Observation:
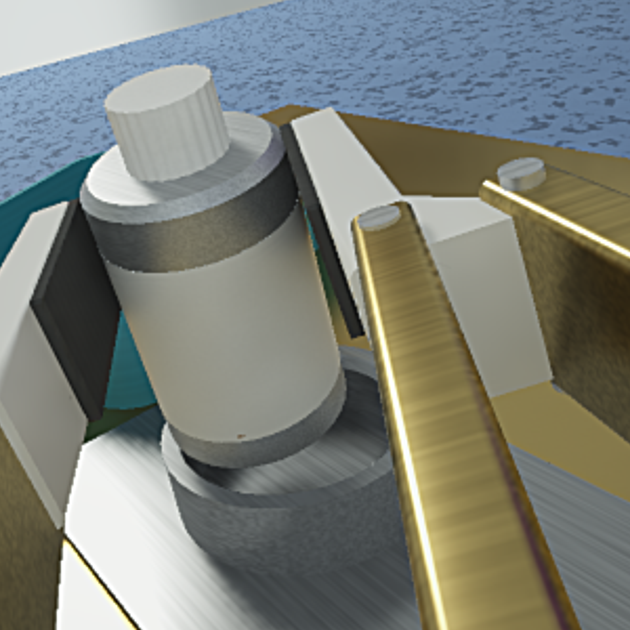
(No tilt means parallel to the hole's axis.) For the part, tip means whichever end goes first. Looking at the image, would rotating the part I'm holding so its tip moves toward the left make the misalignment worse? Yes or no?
No

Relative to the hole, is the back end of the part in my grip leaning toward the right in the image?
No

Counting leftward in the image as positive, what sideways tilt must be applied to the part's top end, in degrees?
-3°

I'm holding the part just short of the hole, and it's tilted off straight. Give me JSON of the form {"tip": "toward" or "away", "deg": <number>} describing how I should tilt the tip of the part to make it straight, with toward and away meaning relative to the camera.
{"tip": "toward", "deg": 8}

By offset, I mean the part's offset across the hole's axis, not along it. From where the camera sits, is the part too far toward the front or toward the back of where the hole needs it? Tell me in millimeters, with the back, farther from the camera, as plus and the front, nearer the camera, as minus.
+2 mm

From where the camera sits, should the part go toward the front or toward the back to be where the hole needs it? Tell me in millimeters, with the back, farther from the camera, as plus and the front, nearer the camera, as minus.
-2 mm

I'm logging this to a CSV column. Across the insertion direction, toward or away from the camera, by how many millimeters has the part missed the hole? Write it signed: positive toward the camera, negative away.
-2

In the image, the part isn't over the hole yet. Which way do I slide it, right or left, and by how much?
Right, 6 mm
